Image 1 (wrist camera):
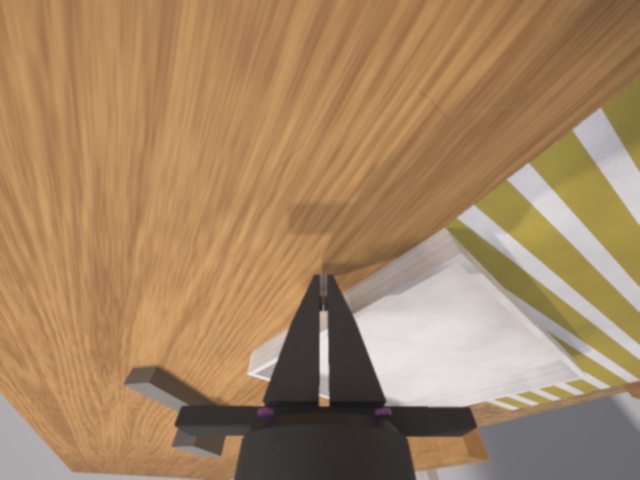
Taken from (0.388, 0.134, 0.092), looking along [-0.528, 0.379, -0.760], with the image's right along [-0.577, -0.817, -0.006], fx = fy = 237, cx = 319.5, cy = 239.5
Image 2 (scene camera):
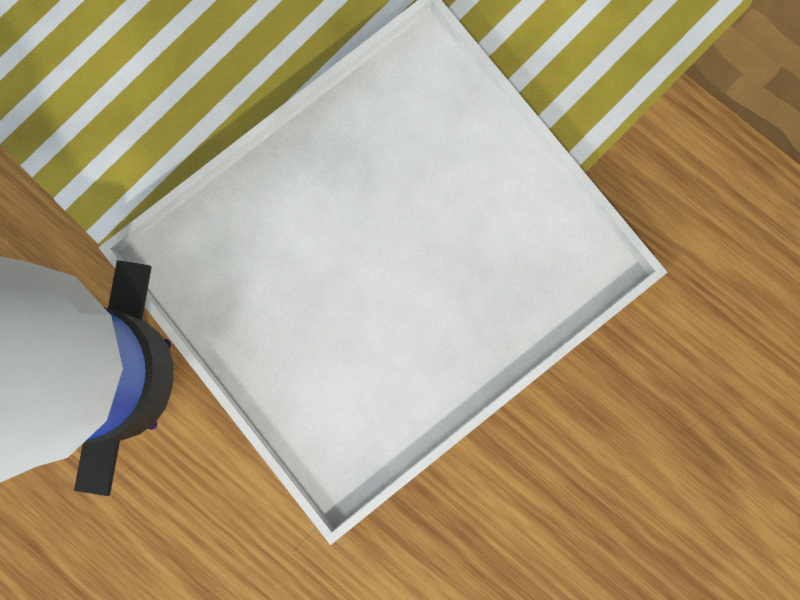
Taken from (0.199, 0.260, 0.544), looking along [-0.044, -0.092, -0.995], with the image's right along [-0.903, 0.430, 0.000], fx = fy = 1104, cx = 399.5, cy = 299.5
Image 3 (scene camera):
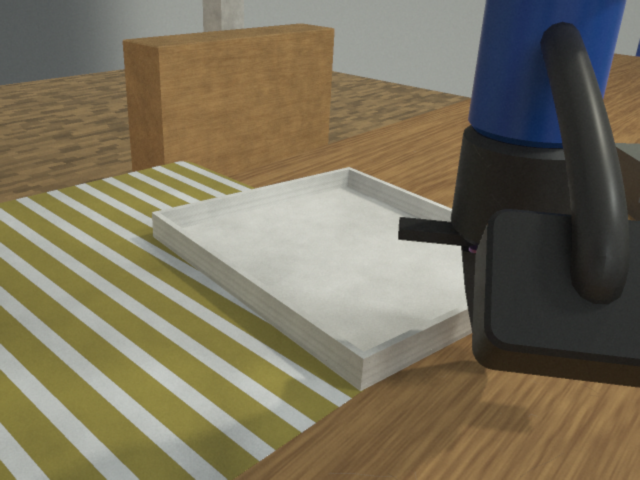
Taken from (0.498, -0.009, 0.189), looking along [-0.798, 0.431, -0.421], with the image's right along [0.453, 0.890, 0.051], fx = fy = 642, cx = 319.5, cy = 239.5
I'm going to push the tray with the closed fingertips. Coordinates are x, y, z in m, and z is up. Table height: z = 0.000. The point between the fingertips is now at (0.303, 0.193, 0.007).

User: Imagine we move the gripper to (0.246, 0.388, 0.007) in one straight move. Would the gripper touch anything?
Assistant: No.

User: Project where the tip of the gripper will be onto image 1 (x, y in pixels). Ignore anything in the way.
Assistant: (195, 384)
